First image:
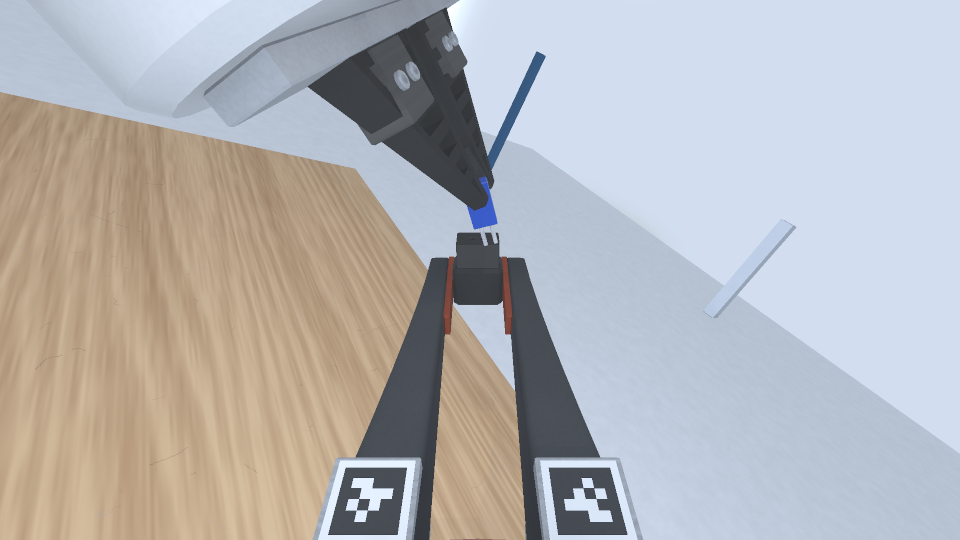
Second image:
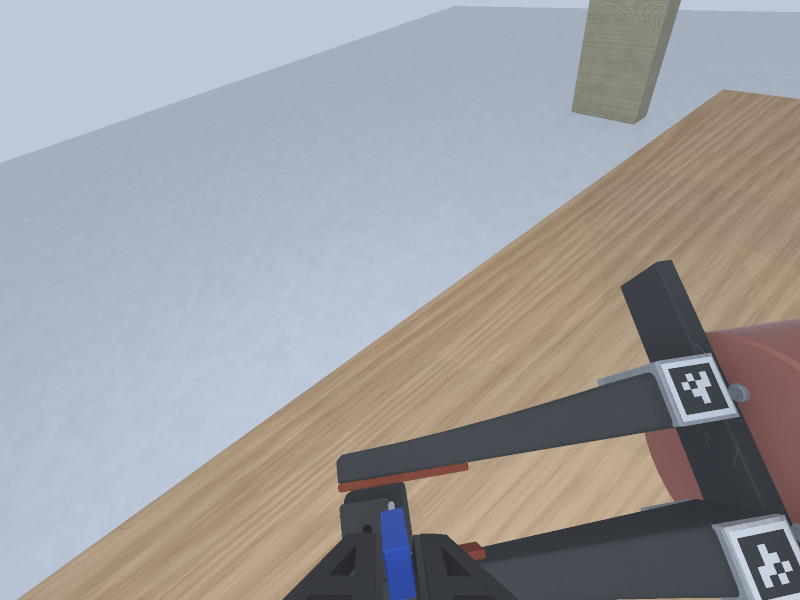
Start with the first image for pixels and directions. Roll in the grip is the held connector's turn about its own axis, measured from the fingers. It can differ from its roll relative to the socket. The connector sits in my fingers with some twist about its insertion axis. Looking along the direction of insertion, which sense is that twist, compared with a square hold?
Counterclockwise
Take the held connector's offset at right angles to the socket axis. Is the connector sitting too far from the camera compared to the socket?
No
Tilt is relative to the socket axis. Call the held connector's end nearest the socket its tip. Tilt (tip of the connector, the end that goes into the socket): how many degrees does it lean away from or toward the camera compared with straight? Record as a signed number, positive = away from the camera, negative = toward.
9°
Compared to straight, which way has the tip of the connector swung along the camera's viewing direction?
Away from the camera
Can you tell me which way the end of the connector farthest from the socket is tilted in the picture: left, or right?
Left
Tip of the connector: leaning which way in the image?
Right
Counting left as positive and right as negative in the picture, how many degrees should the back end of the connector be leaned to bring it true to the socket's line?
-14°
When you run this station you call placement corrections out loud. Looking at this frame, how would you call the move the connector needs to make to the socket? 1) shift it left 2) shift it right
1
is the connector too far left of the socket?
no
